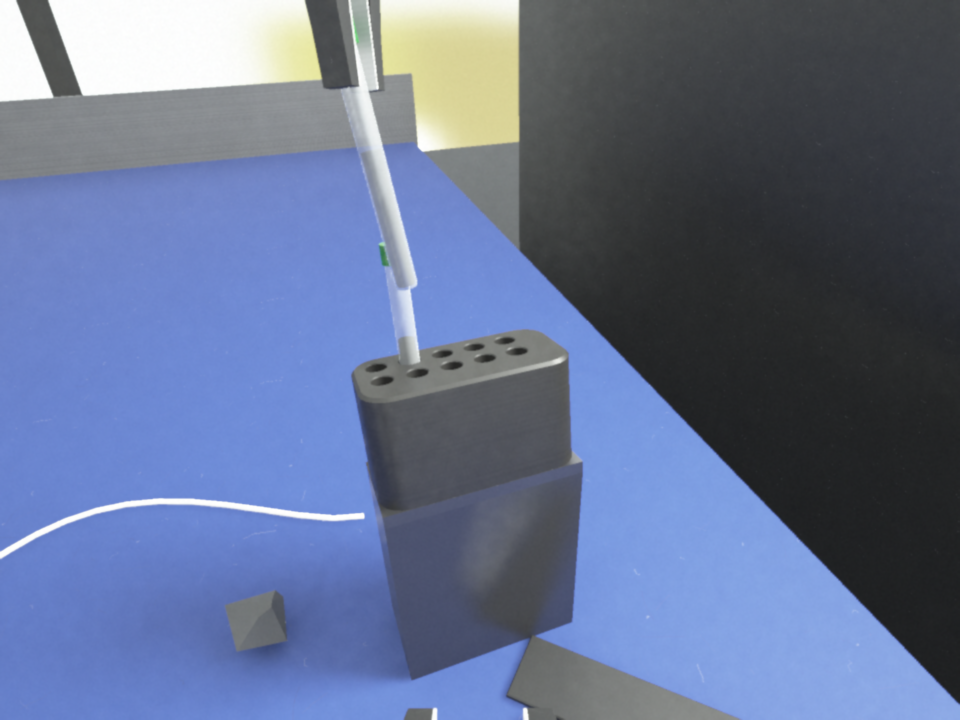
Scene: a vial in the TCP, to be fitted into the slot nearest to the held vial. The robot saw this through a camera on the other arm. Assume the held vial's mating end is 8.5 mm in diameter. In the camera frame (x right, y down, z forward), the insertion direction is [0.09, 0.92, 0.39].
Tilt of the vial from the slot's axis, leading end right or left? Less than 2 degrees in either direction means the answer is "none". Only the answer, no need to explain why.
right
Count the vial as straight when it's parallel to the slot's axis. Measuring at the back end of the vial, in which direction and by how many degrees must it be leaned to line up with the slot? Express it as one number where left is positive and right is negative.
-6°
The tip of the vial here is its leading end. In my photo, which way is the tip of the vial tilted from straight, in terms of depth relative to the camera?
Away from the camera
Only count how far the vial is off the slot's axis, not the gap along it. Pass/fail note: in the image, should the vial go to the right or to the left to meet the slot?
To the left
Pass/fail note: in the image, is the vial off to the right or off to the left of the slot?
Off to the right
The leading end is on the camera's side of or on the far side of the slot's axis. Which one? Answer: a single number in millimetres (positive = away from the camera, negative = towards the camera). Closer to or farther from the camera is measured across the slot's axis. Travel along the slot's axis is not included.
+1.1
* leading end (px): (406, 286)
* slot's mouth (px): (417, 372)
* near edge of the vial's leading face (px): (407, 289)
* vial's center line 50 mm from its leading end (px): (370, 150)
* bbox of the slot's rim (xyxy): [406, 368, 428, 377]
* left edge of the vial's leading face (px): (397, 289)
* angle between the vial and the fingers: 10 degrees
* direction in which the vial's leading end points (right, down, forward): [0.19, 0.88, 0.44]
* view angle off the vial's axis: 73 degrees
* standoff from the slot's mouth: 35.3 mm
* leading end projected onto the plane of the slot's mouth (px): (419, 371)
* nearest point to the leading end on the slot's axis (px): (405, 287)
